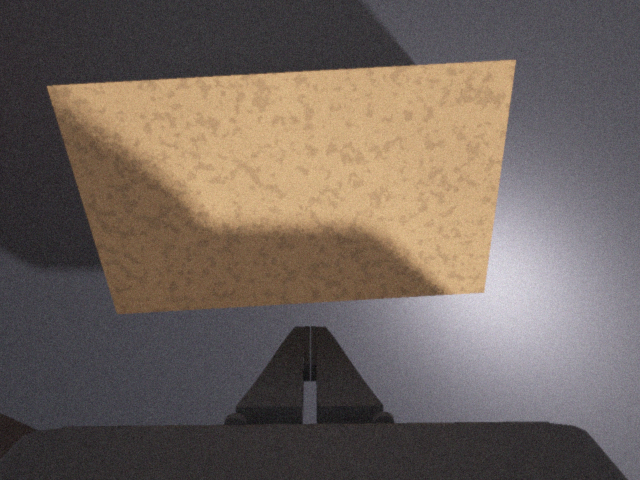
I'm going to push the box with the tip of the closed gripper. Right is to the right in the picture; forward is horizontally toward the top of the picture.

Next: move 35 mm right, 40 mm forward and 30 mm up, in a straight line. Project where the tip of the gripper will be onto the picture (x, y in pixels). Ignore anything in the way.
(441, 274)

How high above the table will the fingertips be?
45 mm

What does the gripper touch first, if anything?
The box
